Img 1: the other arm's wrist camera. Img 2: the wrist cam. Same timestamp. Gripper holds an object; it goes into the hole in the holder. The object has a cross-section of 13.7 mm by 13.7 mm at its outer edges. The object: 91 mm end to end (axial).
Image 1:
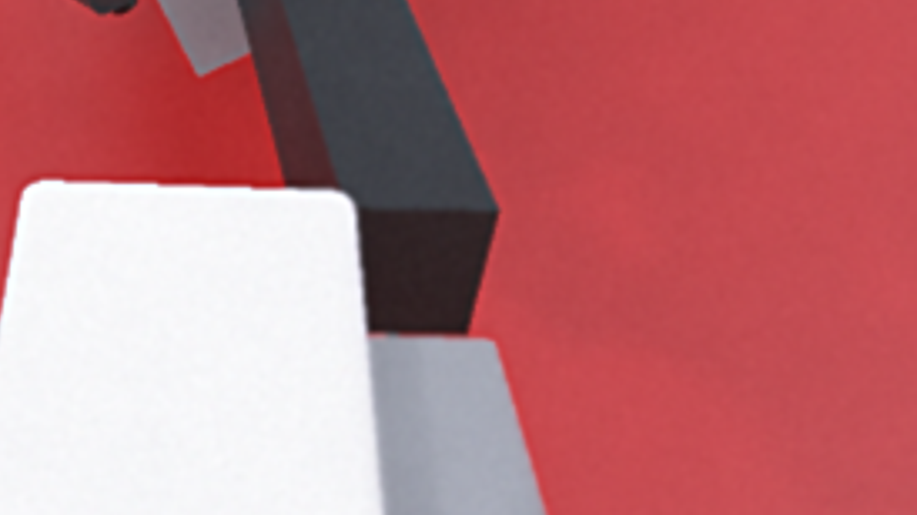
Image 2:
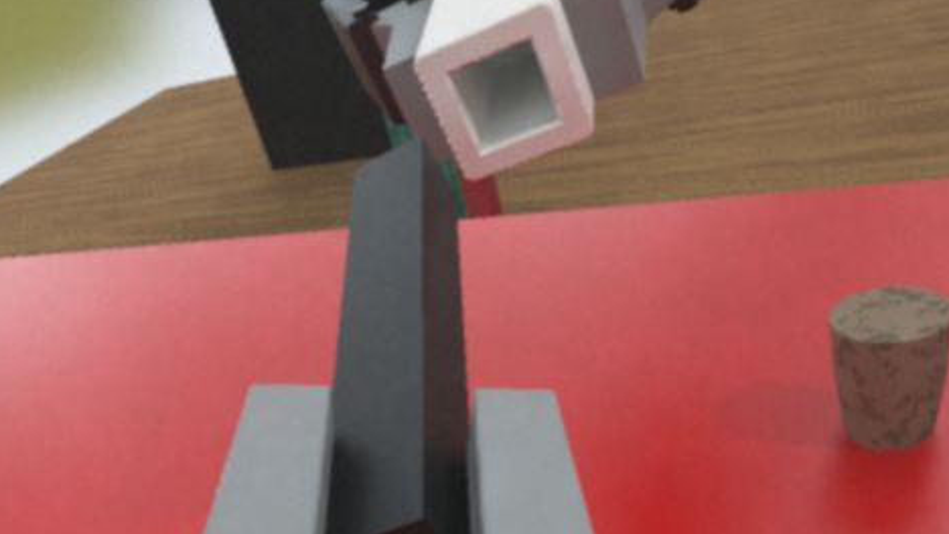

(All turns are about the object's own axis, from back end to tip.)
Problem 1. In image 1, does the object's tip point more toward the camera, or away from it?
toward

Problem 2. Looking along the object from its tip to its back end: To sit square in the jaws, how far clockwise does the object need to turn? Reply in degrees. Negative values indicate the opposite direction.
-30
